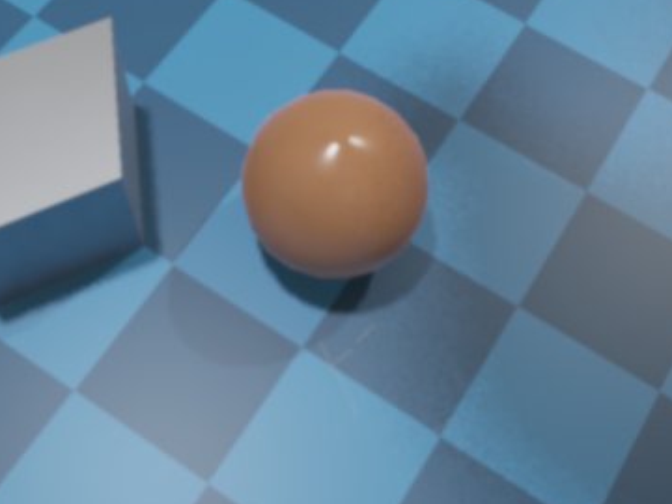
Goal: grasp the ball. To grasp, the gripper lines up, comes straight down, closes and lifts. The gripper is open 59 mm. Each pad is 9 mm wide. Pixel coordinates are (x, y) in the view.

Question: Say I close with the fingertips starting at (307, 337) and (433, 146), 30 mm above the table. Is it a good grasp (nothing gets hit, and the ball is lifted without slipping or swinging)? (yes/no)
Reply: no
